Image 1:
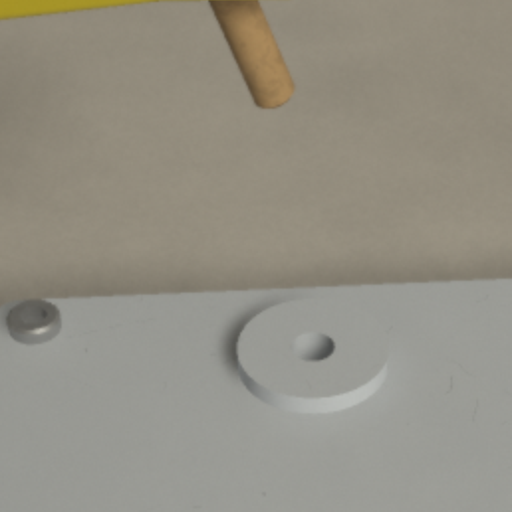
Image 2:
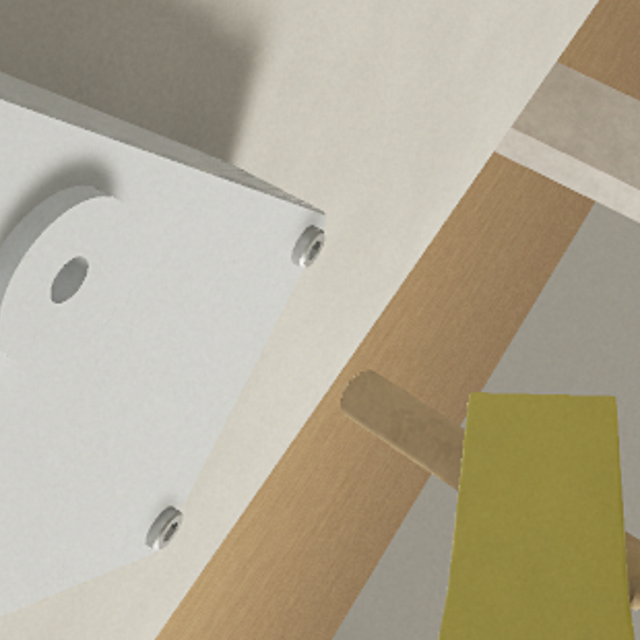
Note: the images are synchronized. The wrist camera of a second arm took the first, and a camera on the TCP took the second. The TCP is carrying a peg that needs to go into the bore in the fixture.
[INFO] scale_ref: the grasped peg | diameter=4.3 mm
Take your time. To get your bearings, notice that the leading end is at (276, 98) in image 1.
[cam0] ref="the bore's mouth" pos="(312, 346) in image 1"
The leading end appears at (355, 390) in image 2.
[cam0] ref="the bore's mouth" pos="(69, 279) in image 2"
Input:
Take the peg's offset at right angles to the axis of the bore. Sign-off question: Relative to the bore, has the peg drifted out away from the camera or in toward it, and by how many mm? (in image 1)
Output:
Out away from the camera, 4.0 mm
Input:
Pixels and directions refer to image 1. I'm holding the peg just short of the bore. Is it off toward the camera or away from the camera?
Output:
It's off away from the camera.
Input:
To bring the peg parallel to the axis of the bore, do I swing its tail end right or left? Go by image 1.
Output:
Right
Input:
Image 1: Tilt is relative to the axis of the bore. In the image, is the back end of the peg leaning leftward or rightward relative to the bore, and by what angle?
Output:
Leftward, 20°
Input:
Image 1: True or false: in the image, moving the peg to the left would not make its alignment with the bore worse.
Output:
False
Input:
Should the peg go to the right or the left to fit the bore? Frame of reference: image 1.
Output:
It should go to the right.
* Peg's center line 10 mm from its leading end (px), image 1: (239, 15)
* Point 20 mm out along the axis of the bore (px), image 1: (313, 198)
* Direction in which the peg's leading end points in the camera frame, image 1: [0.40, 0.61, 0.68]
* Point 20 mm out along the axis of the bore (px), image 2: (255, 381)
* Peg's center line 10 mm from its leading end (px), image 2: (444, 448)
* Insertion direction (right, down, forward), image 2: [-0.88, -0.44, 0.15]
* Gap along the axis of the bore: 29.3 mm
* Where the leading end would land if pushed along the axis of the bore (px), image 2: (69, 235)
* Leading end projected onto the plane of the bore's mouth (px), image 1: (279, 323)
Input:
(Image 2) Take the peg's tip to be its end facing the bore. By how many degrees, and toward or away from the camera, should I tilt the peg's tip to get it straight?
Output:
19 degrees, toward the camera.
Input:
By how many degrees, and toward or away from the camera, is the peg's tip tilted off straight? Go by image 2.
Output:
19 degrees, away from the camera.
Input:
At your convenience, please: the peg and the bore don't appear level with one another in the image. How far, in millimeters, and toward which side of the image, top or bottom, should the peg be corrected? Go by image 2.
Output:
Toward the bottom, 3.4 mm
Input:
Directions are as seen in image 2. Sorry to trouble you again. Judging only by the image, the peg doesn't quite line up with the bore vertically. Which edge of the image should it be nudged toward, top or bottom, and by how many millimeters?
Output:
Bottom, 3.4 mm
